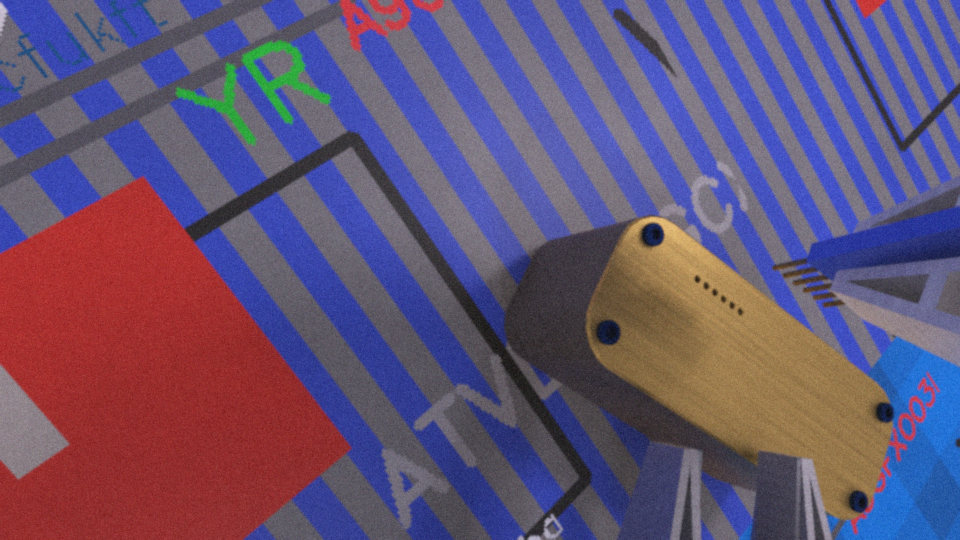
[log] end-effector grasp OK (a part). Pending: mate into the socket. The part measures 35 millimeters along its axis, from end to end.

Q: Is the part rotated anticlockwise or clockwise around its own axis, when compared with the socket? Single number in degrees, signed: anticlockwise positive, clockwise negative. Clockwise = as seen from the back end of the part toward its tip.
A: 0
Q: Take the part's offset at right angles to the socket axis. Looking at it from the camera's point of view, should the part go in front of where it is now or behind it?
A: front
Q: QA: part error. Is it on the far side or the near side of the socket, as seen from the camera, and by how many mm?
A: Far side, 2 mm
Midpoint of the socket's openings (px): (719, 295)
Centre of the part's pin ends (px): (799, 286)
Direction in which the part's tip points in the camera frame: [-0.37, 0.18, 0.91]
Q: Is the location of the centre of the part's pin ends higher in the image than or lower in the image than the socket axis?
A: Higher
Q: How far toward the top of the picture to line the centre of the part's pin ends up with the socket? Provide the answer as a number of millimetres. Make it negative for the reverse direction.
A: -1
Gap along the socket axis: 16 mm
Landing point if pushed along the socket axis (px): (726, 291)
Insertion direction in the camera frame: [-0.39, 0.08, 0.92]
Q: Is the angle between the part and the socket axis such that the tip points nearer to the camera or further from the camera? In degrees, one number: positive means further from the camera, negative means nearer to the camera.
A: 0
